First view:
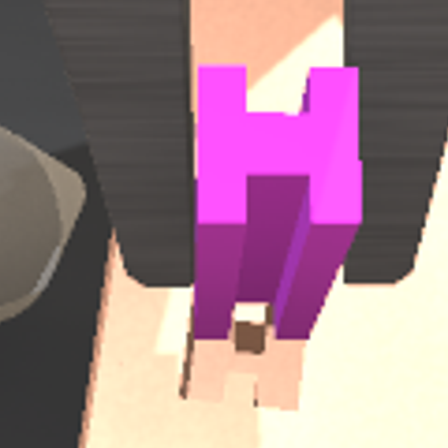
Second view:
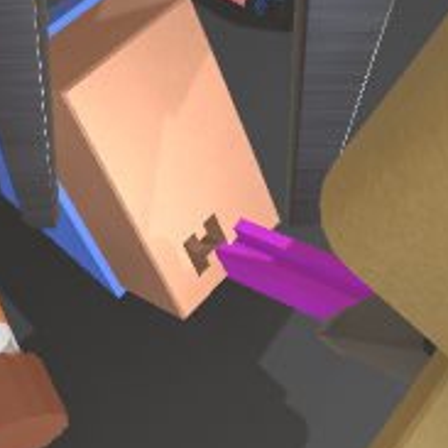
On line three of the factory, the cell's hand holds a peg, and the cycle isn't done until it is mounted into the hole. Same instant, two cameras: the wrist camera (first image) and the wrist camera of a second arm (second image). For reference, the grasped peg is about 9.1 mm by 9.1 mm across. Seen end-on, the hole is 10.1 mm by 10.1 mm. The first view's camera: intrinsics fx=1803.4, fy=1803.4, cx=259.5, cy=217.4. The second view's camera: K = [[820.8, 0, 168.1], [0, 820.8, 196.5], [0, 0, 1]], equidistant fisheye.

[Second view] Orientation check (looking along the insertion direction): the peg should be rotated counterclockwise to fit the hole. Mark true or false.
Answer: False
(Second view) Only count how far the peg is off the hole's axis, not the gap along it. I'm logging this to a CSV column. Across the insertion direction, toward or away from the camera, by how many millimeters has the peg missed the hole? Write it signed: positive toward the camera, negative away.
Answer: 2.2
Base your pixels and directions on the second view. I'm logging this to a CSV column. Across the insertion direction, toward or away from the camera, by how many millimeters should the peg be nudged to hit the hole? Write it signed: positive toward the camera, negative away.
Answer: -2.2
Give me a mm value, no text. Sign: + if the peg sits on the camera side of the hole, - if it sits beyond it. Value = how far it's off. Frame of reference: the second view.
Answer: 2.2
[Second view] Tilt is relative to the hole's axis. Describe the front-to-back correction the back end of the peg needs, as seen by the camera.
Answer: Leaning toward the camera
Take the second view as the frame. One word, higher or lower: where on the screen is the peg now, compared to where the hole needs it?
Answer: higher
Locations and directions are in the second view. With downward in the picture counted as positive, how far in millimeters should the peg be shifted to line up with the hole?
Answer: +1.7 mm
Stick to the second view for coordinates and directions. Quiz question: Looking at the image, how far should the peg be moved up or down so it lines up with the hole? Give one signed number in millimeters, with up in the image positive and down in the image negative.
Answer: -1.7 mm
